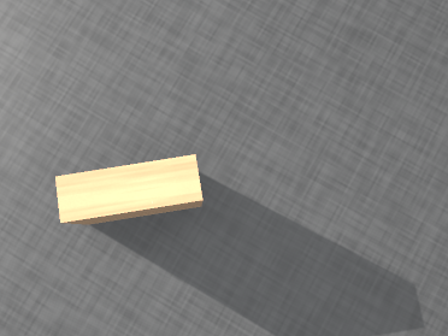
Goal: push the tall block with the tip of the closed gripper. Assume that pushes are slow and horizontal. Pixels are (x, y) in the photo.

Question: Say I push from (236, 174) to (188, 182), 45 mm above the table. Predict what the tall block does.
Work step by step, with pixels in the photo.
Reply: In the photo, it goes mostly left.
The center of mass is at (136, 193).
The push's line passes through the center of mass.
Pushing left, through the center of mass, slides it with almost no turn.
Answer: It slides along with almost no turn.
